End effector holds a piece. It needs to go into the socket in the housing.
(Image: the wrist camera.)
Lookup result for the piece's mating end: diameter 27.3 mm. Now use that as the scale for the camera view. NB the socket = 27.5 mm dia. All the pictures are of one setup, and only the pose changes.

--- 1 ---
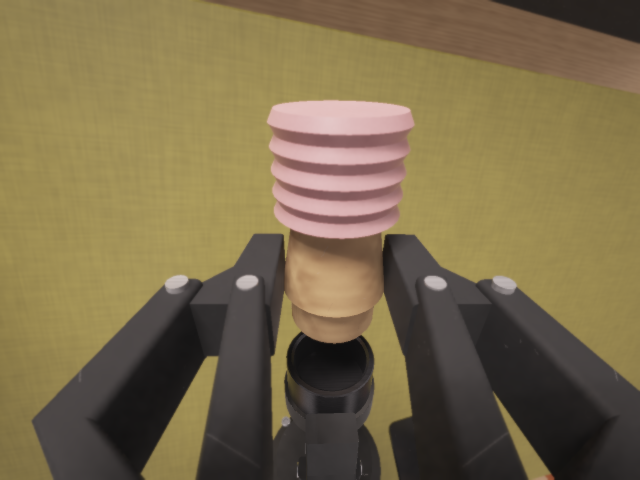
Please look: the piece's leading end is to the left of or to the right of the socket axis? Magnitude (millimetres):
0.0 mm
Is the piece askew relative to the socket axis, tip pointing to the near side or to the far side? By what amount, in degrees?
0 deg
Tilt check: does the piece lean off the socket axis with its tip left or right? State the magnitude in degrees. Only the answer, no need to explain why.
0 deg

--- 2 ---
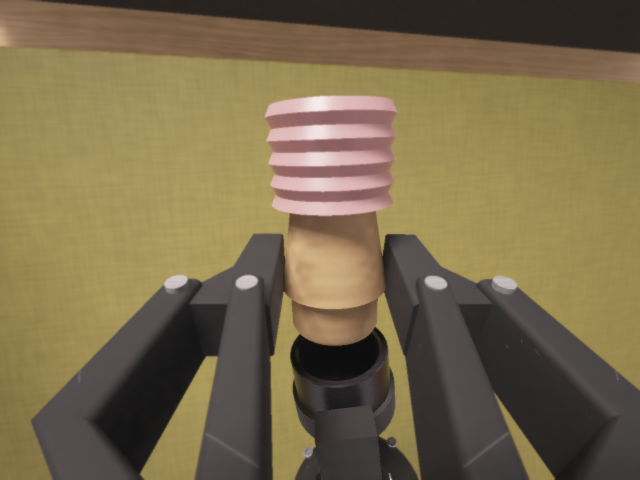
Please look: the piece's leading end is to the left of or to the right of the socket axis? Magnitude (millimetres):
0.0 mm
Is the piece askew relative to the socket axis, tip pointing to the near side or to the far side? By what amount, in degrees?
3 deg to the near side
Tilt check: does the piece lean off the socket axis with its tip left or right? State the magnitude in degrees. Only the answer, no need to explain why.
6 deg left

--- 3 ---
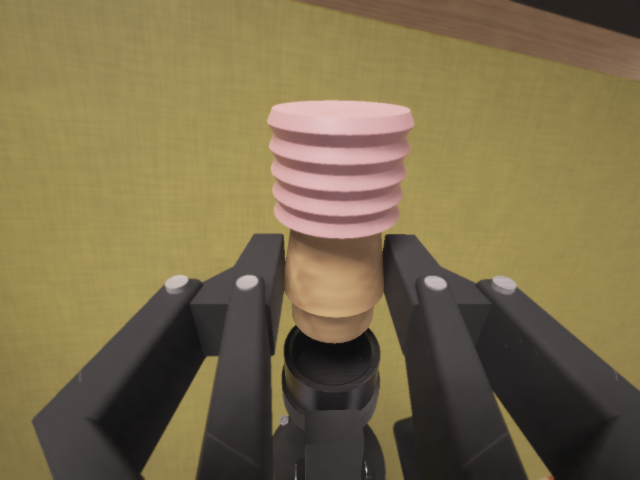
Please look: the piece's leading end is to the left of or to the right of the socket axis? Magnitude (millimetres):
0.4 mm left
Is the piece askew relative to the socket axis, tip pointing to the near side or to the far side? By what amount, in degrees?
0 deg
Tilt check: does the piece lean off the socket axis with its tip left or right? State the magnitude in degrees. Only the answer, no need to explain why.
0 deg

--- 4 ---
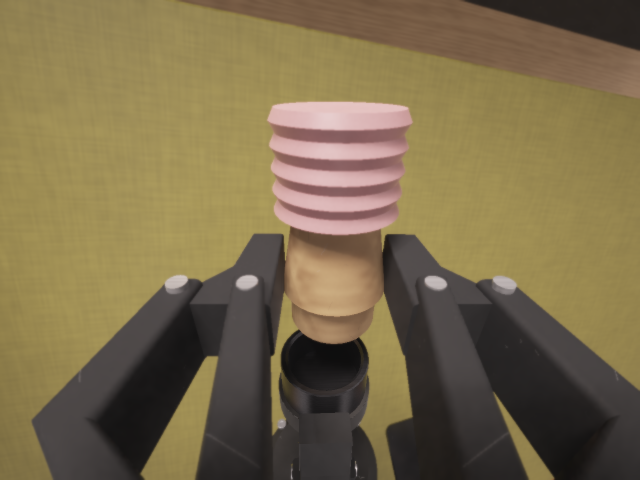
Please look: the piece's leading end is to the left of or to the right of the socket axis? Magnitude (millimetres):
2.2 mm right
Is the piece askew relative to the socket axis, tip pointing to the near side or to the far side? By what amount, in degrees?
1 deg to the near side
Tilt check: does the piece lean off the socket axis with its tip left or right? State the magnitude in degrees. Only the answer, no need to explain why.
0 deg

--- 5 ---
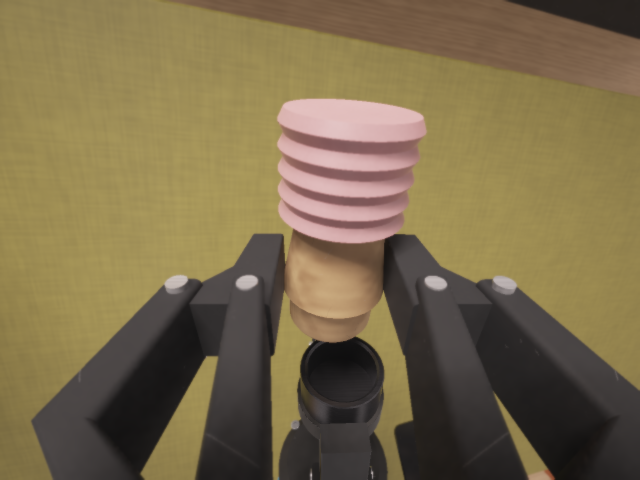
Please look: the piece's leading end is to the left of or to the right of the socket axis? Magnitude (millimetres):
5.8 mm left
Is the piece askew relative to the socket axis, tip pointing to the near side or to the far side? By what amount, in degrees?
1 deg to the far side
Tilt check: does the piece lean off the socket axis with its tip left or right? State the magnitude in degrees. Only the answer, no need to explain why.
3 deg left

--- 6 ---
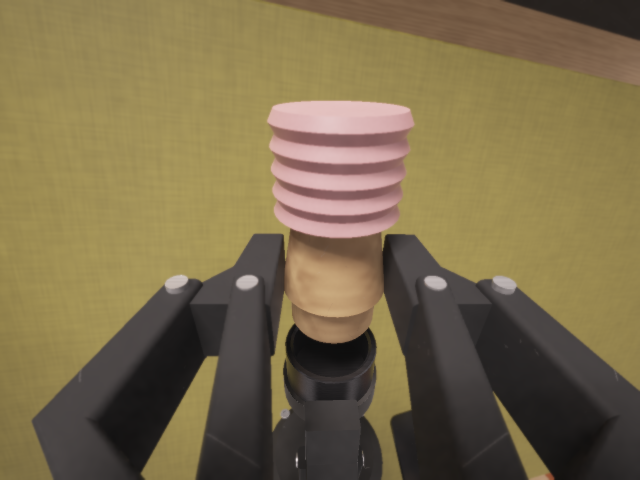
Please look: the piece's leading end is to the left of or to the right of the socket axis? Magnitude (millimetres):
0.0 mm
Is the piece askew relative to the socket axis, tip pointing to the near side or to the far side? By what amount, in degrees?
0 deg
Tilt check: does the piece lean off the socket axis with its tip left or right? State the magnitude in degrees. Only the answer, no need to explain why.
0 deg

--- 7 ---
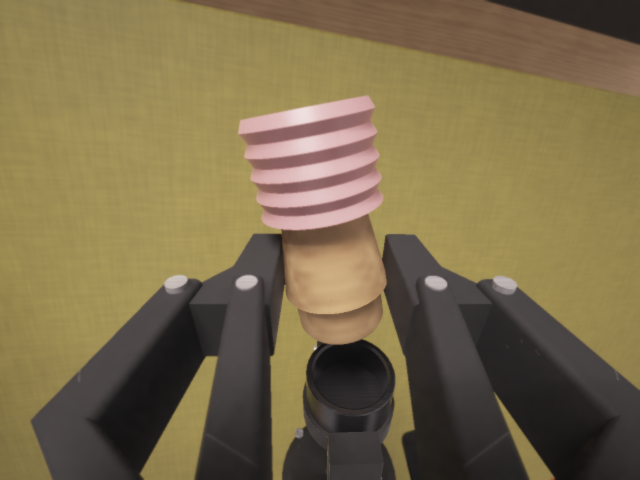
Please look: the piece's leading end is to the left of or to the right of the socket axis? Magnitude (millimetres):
4.6 mm left
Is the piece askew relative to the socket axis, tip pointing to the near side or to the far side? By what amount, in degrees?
4 deg to the near side
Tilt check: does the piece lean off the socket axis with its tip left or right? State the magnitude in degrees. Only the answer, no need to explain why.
11 deg right

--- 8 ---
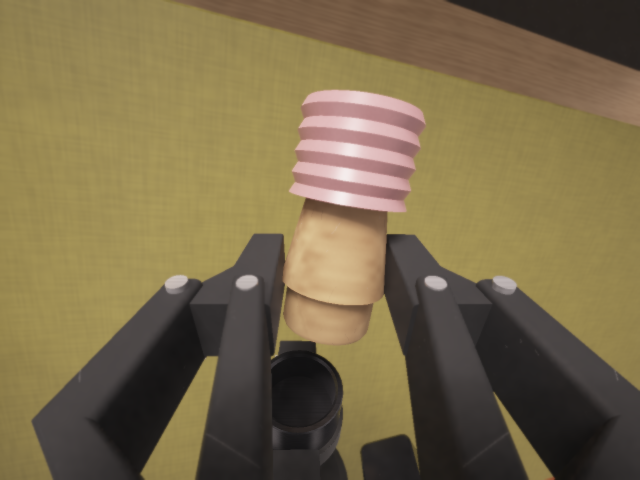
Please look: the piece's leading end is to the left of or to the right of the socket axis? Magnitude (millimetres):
7.2 mm right
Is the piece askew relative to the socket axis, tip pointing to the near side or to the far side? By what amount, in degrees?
18 deg to the near side
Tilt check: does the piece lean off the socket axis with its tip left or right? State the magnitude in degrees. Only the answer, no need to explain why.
5 deg left
